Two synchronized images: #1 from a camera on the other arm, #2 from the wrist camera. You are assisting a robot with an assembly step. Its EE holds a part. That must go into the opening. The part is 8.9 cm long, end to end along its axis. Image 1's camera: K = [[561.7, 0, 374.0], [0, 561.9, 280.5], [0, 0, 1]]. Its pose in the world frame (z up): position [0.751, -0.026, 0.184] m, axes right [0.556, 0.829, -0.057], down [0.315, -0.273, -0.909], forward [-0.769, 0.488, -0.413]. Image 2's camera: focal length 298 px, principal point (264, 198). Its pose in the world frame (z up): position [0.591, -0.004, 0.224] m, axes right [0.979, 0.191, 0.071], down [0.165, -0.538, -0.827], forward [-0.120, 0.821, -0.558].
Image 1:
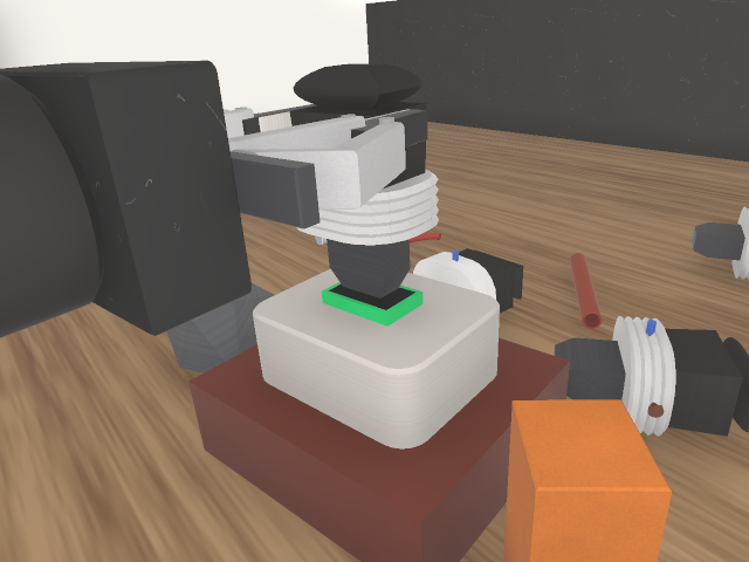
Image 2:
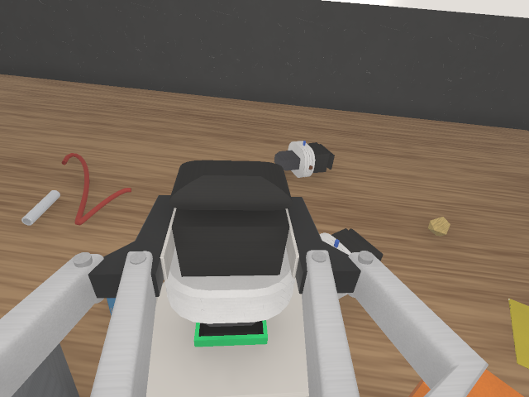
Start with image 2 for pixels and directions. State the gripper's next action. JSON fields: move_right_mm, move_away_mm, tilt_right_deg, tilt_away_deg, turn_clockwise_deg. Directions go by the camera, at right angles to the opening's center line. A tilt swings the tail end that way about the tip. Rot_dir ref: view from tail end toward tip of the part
{"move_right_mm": 0.2, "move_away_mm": 0.1, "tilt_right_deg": 0, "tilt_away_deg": 0, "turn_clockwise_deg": 0}
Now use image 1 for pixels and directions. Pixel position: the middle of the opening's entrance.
(371, 291)
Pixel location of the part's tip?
(370, 287)
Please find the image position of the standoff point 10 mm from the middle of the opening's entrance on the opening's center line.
(370, 270)
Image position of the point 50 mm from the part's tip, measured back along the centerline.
(362, 172)
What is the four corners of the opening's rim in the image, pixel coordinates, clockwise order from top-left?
(328, 290), (358, 275), (416, 292), (386, 310)
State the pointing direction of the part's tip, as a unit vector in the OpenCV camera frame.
[0.06, 0.91, 0.41]
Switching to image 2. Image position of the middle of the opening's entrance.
(231, 317)
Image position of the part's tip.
(231, 315)
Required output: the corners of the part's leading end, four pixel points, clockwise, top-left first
(211, 306), (250, 305), (251, 325), (210, 326)
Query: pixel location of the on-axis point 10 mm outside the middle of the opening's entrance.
(231, 306)
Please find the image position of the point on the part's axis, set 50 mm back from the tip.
(231, 246)
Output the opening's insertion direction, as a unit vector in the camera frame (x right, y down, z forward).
[-0.07, 0.83, 0.56]
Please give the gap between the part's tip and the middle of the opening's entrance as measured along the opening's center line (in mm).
2.0 mm
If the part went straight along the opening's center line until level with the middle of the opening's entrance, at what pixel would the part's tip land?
(231, 317)
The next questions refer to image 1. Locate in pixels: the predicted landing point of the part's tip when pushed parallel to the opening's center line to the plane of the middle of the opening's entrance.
(371, 291)
